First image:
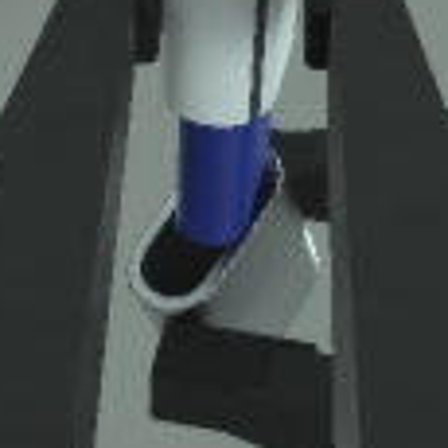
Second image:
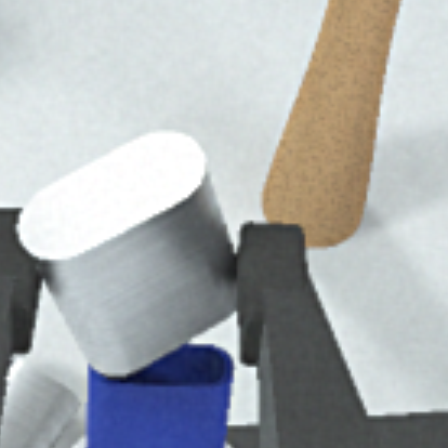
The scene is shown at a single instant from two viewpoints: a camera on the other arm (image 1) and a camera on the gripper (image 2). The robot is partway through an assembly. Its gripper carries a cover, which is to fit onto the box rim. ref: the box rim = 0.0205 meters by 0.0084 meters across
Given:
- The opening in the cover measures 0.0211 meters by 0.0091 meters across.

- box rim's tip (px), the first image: (223, 179)
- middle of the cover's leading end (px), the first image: (205, 219)
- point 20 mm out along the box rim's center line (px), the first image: (217, 293)
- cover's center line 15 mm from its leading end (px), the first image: (231, 274)
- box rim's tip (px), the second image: (161, 363)
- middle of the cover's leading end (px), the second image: (164, 314)
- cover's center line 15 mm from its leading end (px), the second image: (135, 248)
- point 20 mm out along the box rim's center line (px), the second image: (170, 253)
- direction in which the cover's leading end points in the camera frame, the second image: [0.21, 0.71, 0.67]
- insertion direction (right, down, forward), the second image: [-0.09, 0.85, 0.52]
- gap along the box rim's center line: 7.5 mm
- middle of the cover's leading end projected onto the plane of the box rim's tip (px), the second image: (160, 353)
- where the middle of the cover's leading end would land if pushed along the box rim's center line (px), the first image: (207, 175)
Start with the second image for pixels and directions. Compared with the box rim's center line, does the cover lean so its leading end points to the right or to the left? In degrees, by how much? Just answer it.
17° right
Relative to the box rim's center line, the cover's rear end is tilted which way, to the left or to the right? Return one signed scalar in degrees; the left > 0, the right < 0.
17
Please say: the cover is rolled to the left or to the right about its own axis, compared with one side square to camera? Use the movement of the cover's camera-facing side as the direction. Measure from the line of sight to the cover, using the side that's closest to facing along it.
right
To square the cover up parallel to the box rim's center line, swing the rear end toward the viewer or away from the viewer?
away
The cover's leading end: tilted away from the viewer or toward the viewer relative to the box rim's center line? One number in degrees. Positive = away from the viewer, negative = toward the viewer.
13
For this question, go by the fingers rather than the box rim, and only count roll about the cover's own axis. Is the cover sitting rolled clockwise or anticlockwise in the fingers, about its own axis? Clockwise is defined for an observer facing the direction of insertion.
anticlockwise
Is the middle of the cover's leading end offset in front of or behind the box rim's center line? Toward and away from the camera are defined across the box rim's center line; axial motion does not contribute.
behind
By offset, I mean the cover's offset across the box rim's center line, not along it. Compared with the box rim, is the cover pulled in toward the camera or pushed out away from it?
Pushed out
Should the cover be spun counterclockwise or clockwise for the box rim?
Clockwise
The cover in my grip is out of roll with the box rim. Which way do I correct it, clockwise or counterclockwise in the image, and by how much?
Clockwise, by 23°.
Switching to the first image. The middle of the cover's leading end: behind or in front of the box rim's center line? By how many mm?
0.5 mm behind
